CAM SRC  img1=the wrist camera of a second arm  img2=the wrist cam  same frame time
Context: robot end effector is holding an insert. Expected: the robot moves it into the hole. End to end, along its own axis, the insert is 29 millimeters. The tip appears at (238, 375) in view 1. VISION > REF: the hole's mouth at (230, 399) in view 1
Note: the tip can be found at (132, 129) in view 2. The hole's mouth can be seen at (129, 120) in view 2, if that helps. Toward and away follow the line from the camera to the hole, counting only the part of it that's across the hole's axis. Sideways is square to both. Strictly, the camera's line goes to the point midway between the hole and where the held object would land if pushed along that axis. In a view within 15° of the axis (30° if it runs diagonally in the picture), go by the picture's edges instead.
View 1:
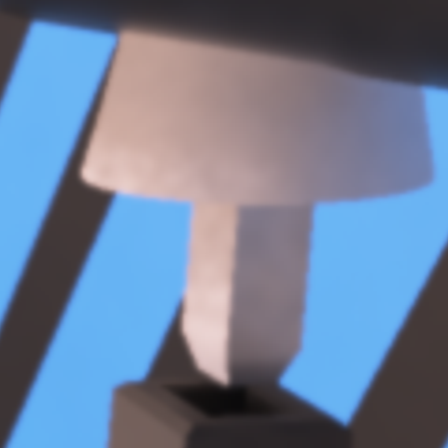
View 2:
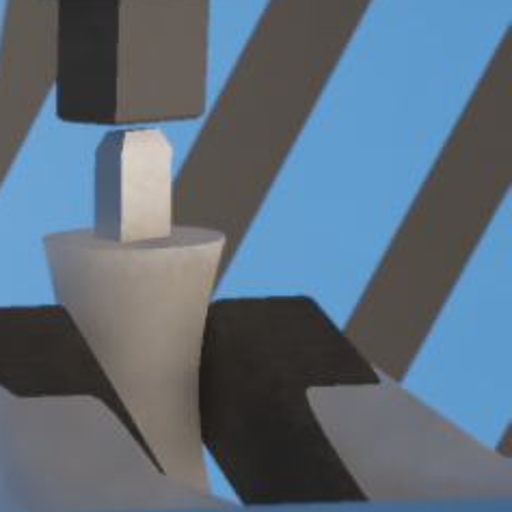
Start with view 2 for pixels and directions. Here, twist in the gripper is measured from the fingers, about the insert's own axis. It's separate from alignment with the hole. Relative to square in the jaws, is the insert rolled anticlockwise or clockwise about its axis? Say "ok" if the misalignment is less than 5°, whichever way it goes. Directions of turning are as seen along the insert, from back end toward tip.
Clockwise
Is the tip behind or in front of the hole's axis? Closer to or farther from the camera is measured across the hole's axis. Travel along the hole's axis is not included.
Behind
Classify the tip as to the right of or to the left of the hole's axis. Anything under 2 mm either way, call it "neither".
neither
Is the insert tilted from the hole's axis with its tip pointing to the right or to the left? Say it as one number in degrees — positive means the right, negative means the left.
-1
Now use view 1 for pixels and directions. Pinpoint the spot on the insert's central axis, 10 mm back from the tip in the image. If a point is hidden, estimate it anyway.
(260, 105)
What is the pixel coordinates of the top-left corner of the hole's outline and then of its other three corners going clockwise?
(166, 386), (247, 383), (296, 413), (211, 415)
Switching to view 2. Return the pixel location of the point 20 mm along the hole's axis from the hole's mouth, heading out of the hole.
(120, 402)
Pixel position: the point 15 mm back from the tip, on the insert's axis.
(130, 341)
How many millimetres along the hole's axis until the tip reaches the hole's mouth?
0.7 mm
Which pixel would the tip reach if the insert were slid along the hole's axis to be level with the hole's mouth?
(133, 119)
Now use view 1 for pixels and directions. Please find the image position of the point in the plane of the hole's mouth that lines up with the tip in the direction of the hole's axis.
(236, 393)
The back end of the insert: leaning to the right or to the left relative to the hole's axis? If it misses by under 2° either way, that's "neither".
neither
